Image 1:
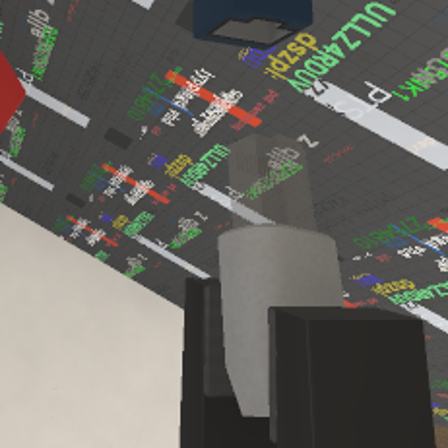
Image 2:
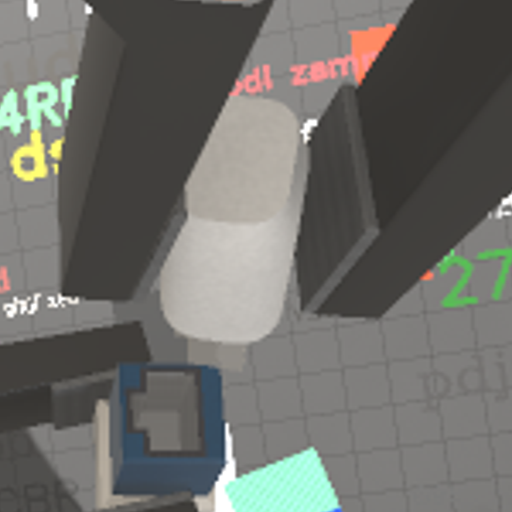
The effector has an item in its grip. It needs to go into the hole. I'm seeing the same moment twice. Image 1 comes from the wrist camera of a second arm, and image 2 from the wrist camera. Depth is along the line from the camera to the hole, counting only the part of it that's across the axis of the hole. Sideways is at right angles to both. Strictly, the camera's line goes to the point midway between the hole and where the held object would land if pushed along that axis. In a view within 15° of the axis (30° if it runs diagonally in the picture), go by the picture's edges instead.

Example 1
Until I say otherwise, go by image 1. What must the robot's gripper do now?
Swing the item's rear end 3° to the left and 9° further from the camera, pivoting on its tip. Twist it 13° anticlockwise, as seen from its rear end. Shift the item 1.5 mm to the left and 5.3 mm nearer to the camera. Then slide it straight in.
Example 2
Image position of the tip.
[265, 146]
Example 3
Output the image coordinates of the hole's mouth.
[251, 32]
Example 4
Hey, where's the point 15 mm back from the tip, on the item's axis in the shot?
[275, 236]
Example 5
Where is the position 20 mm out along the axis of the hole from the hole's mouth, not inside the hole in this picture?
[256, 146]
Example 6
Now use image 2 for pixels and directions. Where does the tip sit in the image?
[222, 326]
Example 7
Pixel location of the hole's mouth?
[172, 411]
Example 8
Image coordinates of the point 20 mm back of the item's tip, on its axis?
[228, 253]
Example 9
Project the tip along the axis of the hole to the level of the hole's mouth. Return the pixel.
[196, 384]
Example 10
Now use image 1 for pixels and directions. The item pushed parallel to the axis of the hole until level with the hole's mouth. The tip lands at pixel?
[260, 42]
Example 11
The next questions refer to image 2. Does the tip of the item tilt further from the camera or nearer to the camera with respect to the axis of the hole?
Further
